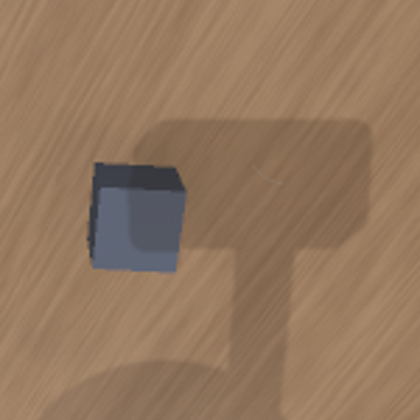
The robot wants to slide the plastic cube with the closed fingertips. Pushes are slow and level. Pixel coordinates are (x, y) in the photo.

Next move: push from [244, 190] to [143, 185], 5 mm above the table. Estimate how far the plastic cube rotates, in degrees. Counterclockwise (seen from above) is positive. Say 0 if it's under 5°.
40
